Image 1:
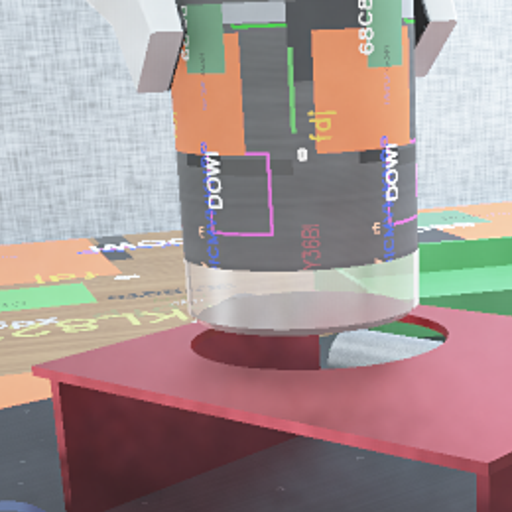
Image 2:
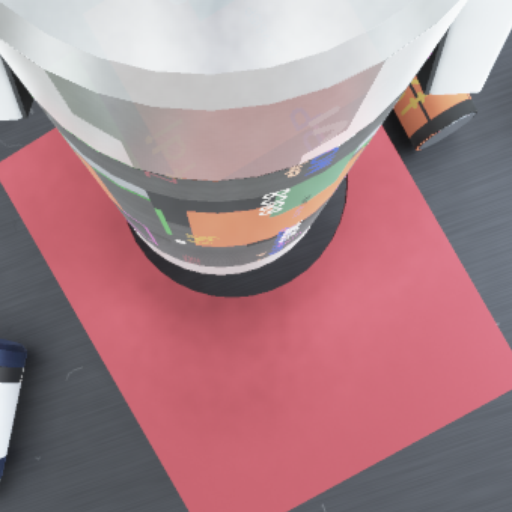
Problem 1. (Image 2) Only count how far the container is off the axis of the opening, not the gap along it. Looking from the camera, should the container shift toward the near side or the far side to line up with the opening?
Near side

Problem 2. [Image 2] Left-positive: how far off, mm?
3 mm
